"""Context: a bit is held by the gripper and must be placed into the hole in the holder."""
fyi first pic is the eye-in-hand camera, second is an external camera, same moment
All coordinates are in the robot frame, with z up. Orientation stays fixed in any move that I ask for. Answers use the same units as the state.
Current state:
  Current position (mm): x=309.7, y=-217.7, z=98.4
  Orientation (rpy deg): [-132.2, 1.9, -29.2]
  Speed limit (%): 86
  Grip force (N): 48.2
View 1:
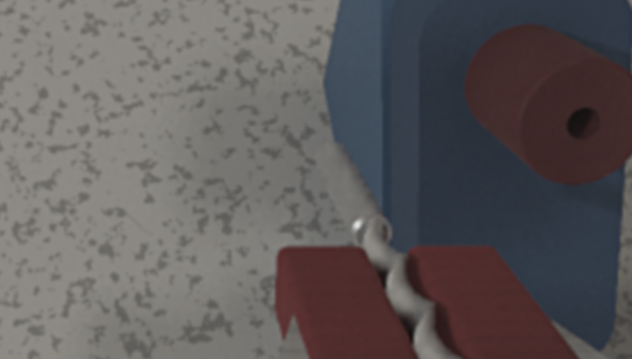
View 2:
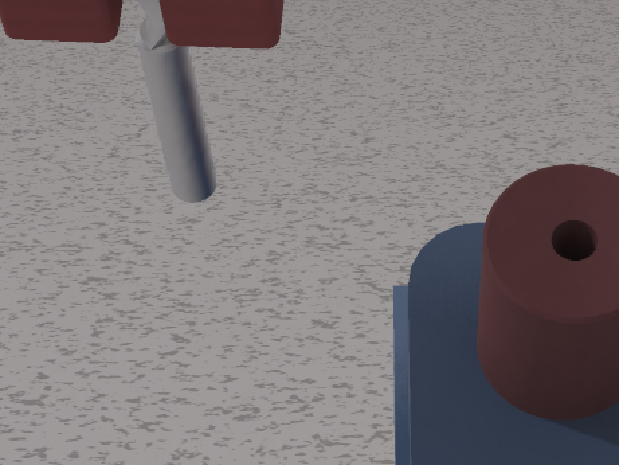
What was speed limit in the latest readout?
86%
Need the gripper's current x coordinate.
309.7 mm
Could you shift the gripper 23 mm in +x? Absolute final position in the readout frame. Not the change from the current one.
x=332.7, y=-217.7, z=98.4
